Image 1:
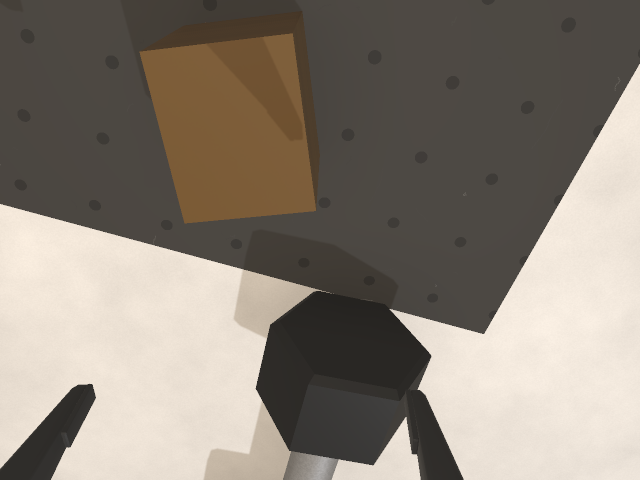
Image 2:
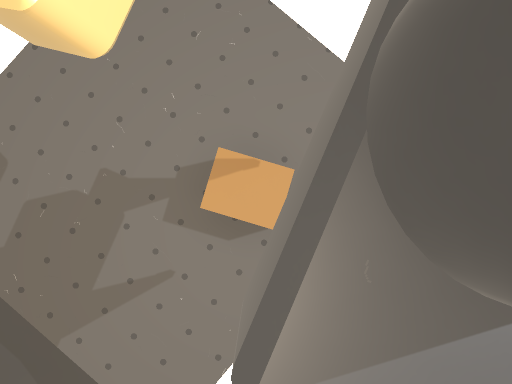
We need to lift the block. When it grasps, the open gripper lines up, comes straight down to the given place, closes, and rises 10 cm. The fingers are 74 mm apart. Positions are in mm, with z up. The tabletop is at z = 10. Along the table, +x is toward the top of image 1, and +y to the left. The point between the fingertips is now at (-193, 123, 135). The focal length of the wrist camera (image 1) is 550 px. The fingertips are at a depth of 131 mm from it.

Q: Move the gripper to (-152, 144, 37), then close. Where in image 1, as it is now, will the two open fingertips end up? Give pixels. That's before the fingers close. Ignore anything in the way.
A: (119, 109) and (324, 111)

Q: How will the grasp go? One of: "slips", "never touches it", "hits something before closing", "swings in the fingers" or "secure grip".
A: secure grip
